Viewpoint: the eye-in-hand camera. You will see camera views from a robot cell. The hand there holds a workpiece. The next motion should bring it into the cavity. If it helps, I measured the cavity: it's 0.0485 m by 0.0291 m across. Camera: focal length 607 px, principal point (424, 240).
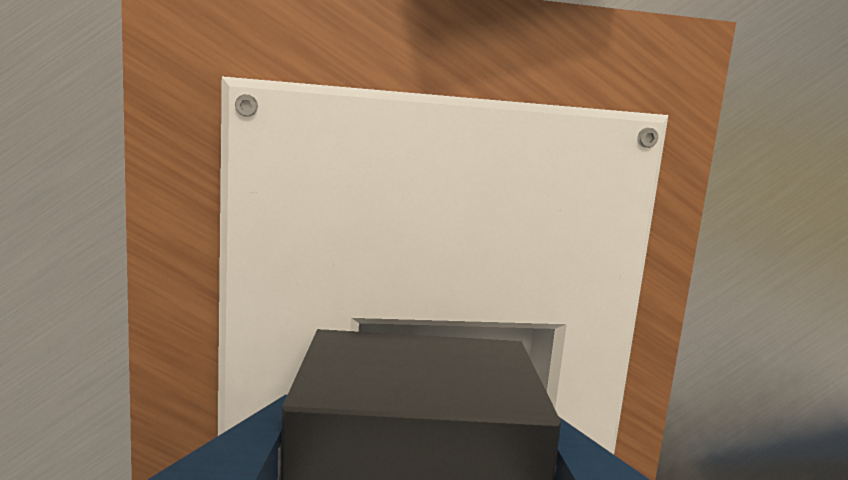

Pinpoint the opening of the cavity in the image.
(455, 385)
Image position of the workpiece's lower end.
(415, 389)
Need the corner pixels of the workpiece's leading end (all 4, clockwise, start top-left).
(320, 330), (518, 342), (507, 446), (316, 436)
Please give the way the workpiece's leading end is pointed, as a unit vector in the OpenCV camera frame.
[-0.02, -0.19, 0.98]
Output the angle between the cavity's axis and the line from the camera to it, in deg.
28 deg
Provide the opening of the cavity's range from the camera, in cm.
15.3 cm
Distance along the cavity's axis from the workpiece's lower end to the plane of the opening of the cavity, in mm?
4.3 mm
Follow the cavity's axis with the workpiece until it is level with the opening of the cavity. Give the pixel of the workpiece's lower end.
(413, 381)
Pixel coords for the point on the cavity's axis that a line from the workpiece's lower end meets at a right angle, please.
(458, 393)
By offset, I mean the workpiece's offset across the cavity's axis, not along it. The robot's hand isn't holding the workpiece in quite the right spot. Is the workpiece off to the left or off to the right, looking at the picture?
It's off to the left.
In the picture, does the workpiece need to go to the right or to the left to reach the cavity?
It needs to go to the right.
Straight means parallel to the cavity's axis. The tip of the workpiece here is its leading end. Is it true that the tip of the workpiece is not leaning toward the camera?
Yes
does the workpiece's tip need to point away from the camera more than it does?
no
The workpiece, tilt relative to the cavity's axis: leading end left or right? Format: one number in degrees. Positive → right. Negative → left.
+6
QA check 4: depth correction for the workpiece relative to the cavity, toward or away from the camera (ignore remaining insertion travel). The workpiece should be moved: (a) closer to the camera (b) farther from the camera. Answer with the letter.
b
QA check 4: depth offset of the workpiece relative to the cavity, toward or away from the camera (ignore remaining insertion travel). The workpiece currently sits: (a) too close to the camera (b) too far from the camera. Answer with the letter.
a
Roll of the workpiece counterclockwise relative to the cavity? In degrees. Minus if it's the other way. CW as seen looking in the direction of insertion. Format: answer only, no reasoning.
+1
